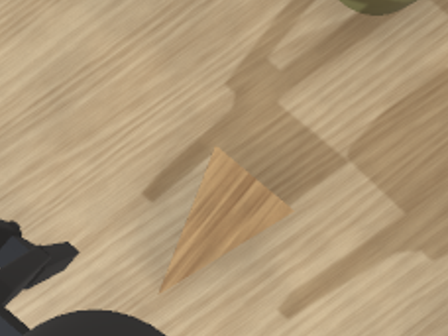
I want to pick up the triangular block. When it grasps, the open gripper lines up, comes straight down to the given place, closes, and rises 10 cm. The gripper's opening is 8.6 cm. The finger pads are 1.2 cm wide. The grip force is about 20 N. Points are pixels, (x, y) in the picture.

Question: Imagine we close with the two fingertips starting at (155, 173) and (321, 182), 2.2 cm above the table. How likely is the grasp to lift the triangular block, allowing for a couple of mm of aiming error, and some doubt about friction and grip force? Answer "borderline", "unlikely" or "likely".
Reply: borderline
